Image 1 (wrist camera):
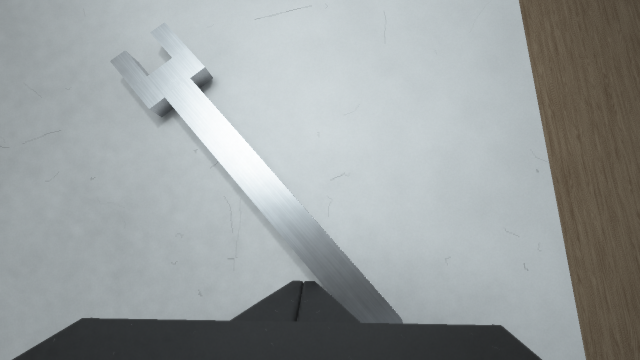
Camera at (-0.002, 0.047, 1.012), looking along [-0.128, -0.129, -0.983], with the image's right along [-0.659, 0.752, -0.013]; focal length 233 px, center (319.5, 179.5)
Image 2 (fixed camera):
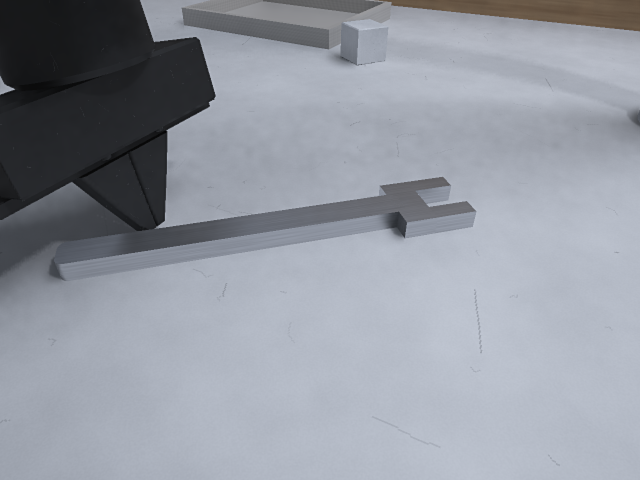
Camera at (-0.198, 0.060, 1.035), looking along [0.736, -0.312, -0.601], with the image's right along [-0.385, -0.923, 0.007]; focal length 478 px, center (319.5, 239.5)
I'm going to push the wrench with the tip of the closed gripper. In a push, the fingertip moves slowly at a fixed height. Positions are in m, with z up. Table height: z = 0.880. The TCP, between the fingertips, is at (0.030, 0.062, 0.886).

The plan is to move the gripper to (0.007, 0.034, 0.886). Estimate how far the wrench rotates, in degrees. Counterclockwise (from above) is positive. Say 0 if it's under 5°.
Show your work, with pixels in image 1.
The push goes from (303, 290) to (293, 218).
In image 1, it goes mostly up.
The center of mass is at (241, 160).
The push's line passes right of the center of mass.
Pushing up, right of the center of mass, turns it counterclockwise.
Answer: 9

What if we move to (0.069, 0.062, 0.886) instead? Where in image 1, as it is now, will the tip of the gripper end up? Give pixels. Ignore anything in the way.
(249, 355)
